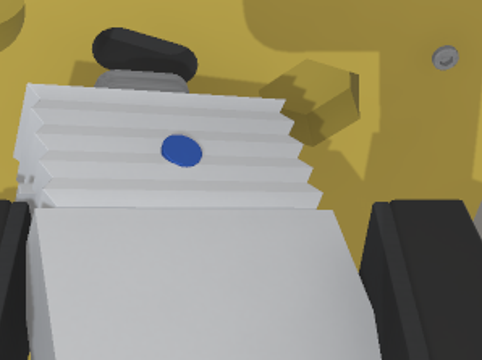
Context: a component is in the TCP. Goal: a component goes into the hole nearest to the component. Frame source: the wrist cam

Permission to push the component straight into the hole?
No. Tilt the component's tail end 11° to the left and 8° nearer to the camera, pivoting on its tip. Twist it 4° clockwise, as seen from its tail end. Shift the component 0.7 mm to the right and 2.0 mm nearer to the camera. Then push it straight in.

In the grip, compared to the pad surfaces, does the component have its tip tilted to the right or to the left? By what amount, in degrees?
left, 13°

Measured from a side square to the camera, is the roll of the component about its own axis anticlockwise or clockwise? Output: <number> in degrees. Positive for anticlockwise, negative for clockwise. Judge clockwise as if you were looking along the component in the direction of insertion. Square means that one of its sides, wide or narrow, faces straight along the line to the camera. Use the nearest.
-25

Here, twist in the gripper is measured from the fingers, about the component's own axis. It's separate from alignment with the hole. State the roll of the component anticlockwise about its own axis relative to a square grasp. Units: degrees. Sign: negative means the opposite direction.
-18
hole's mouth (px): [145, 57]
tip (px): [140, 85]
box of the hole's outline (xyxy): [91, 27, 197, 85]
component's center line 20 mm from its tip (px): [167, 188]
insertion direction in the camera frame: [-0.05, -0.71, 0.70]
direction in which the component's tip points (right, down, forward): [-0.23, -0.79, 0.56]
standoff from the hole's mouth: 4.3 mm
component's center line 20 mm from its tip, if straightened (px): [139, 175]
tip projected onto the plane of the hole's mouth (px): [140, 68]
